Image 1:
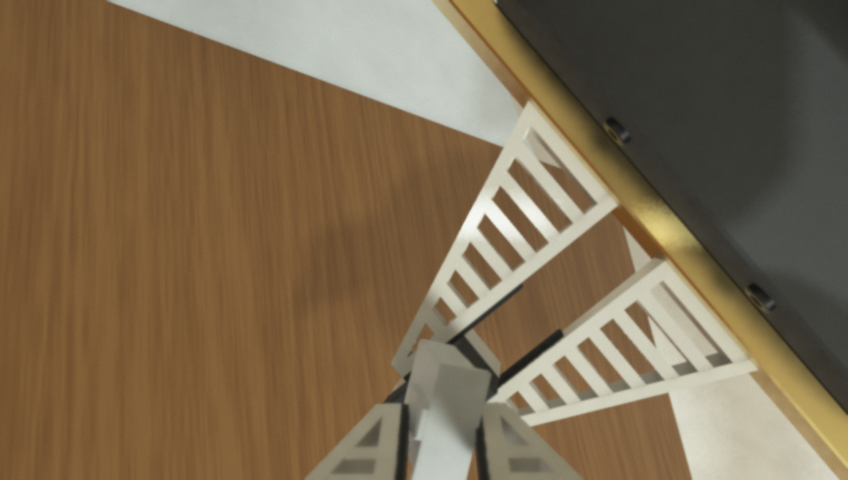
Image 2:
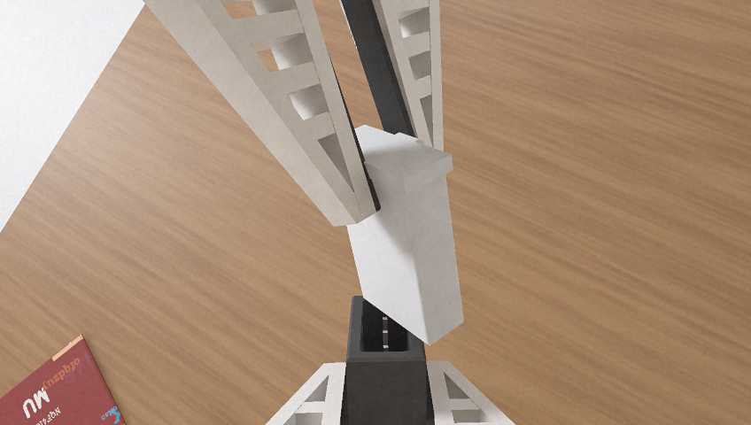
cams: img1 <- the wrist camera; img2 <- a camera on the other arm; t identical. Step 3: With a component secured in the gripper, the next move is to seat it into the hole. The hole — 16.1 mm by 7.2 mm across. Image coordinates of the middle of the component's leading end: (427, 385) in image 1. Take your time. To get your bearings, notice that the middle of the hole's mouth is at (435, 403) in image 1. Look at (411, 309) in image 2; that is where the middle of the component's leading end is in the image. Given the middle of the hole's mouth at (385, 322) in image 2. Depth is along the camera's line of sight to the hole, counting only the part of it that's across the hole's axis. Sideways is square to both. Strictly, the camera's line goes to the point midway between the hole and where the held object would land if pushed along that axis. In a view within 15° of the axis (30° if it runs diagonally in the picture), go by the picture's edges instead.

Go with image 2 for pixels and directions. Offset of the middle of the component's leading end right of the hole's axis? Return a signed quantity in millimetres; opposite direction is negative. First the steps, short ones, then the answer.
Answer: Tip at (411, 309), hole at (385, 322)
Gap along the axis ≈ 3.1 mm
Pushed straight in, it lands at (411, 328)
Its miss has a component of 26.3 px right
Scale that way ≈ 6.72 px/mm
Offset = 26.3 / 6.72 = 3.9 mm
Answer: 3.9
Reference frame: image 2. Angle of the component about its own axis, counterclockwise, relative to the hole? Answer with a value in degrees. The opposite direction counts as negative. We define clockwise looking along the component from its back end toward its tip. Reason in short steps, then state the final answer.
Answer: Across its tip, its midline runs from (393, 321) to (428, 298)
Matched to the hole, that would run from (388, 312) to (434, 306)
So it's rolled about 36° counterclockwise
Answer: 36
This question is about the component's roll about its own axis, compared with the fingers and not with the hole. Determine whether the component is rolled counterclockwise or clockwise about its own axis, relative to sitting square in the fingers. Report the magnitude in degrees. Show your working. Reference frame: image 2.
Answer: Across its tip, its midline runs from (393, 321) to (428, 298)
Square in the fingers, that would run from (397, 323) to (424, 295)
So it's rolled about 15° clockwise
Answer: Clockwise, 15°
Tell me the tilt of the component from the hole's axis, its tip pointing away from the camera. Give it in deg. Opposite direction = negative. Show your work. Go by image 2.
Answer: If it were straight, the component would be seen about 63° from end-on
It's seen about 50° from end-on
Its back end leans 63 - 50 = 13° closer to the camera, so its tip points farther from the camera
Answer: 13
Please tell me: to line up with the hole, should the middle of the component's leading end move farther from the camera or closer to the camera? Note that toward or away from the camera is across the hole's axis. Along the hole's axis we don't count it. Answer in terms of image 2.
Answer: Farther
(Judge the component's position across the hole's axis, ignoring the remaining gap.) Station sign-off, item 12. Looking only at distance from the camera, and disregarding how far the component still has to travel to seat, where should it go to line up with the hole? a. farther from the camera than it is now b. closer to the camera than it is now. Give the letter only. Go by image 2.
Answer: a
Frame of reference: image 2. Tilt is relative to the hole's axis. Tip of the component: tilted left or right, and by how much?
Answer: Right by 8°
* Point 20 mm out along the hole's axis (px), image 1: (418, 442)
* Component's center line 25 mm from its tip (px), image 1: (450, 428)
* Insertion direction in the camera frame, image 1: [0.14, -0.04, 0.99]
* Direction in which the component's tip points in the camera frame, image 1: [-0.12, -0.01, 0.99]
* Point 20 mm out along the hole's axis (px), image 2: (382, 195)
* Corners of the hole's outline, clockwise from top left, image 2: (362, 299), (406, 298), (412, 351), (359, 352)
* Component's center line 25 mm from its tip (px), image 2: (383, 155)
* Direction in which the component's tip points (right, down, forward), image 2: [0.17, 0.85, 0.50]
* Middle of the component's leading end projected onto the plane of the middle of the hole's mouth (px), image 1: (429, 380)
